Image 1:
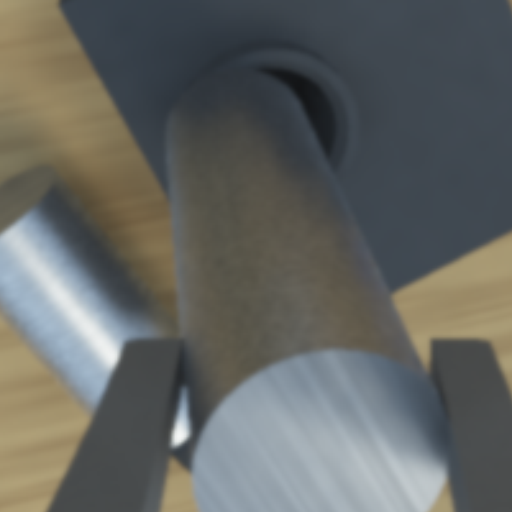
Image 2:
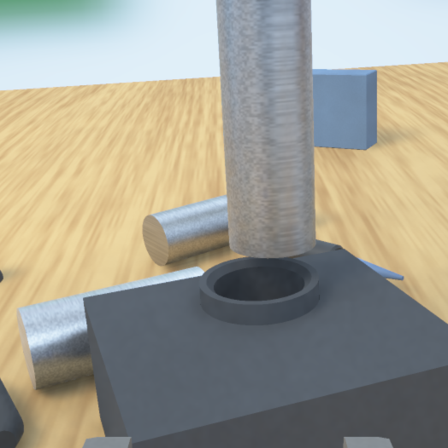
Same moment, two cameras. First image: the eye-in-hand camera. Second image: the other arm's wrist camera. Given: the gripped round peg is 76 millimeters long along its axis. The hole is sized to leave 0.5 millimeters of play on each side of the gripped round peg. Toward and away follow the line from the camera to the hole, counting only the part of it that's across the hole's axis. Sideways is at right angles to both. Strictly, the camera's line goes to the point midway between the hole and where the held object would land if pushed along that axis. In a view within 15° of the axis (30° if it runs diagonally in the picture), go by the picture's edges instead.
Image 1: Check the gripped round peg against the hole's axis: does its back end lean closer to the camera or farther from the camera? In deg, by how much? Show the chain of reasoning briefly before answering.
If it were straight, the gripped round peg would be seen about 24° from end-on
It's seen about 23° from end-on
Its back end leans 24 - 23 = 1° closer to the camera, so its leading end points farther from the camera
So: 1° closer

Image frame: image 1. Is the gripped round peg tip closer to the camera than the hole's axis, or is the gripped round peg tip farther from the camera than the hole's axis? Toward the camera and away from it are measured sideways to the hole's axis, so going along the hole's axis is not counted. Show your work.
Image 1: leading end at (236, 136), hole at (270, 137)
Image 2: leading end at (272, 243), hole at (258, 278)
Let g be the gap along the axis, d the offset away from image 1's camera, and s the offset to the right in image 1
s ≈ -5.1 mm
In image 1 it looks -2.5 mm out along the axis: 0.42 g + 0.91 d + 0.03 s = -2.5
In image 2 it looks 9.0 mm out along the axis: 0.91 g - 0.11 d - 0.39 s = 9.0
Solving: g = 7.0 mm, d = -5.8 mm
So: closer

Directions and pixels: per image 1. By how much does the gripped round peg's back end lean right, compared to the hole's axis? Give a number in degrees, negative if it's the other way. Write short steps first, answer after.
Leading end at (236, 136)
50 mm back along its center line: (281, 302)
If it were straight, that would be at (300, 303)
The difference has a component of 17.1 px left
At about 8.94 px/mm, that's 17.1 / 8.94 = 1.9 mm
Its back end leans asin(1.9 / 50) = 2° that way, so its leading end points right
So: -2
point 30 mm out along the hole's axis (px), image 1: (308, 217)
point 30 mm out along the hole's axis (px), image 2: (252, 167)
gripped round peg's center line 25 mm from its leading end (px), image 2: (269, 151)
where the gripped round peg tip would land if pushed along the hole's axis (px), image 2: (273, 267)
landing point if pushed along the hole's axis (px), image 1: (230, 120)

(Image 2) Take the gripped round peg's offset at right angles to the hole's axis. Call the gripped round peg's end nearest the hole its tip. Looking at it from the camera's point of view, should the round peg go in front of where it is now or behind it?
front

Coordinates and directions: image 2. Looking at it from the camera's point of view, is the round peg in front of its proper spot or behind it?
behind
